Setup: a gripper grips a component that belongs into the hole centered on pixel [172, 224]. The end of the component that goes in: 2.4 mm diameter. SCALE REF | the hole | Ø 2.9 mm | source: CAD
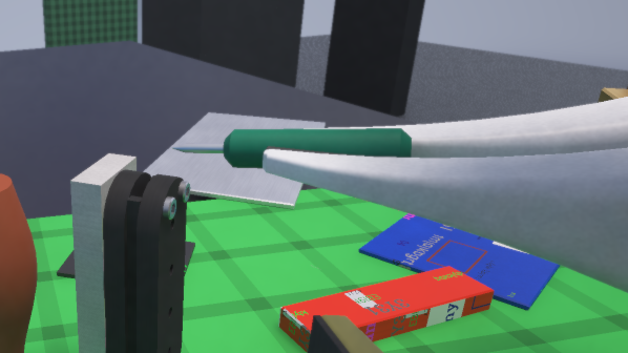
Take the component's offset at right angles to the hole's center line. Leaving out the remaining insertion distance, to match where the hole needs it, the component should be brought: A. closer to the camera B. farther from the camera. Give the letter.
B

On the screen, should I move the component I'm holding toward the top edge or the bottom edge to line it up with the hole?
bottom

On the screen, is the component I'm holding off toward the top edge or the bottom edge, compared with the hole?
top

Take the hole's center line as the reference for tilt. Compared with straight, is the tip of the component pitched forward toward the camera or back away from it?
The tip is pitched back away from the camera.

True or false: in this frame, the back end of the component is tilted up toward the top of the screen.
True

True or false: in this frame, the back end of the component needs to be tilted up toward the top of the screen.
False
